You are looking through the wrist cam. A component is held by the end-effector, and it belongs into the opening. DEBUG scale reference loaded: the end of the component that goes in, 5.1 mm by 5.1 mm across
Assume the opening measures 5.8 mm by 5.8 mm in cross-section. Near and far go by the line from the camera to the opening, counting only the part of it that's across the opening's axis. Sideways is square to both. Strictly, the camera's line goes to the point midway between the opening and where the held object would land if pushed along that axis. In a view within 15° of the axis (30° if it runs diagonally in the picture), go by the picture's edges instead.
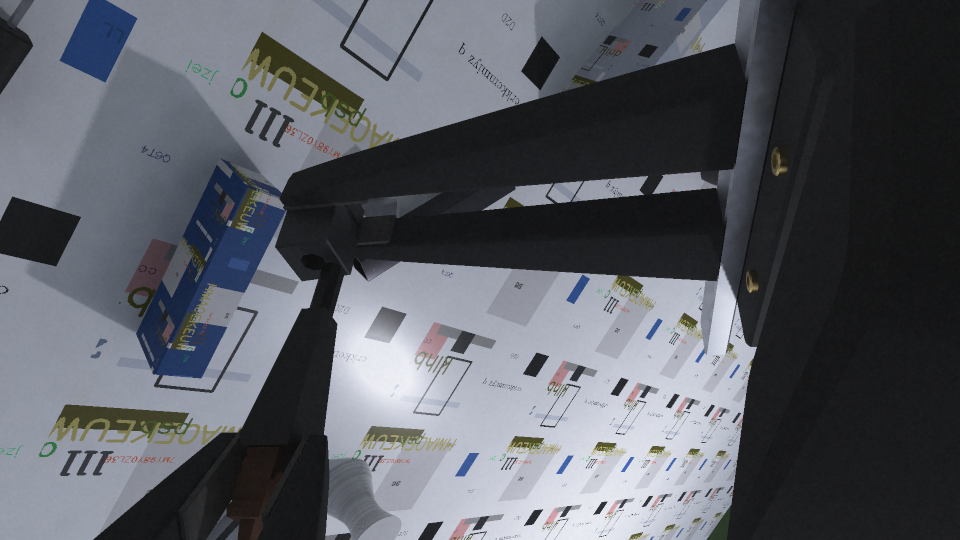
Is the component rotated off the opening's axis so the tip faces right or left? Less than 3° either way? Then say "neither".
neither
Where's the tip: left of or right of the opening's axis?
Right
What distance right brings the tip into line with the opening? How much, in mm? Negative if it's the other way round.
-4.9
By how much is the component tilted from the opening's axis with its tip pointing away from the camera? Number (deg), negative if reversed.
-1
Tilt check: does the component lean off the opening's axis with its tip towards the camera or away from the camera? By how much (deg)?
Towards, 1°
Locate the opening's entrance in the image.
(313, 262)
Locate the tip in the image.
(333, 268)
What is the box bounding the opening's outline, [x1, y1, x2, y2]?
[300, 254, 326, 270]
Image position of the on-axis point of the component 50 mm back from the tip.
(270, 482)
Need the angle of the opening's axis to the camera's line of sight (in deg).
53°
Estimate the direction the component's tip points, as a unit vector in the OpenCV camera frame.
[0.07, -0.78, 0.62]
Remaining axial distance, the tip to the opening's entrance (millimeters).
1.6 mm
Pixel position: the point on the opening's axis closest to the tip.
(312, 267)
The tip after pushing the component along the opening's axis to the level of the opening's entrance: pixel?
(335, 263)
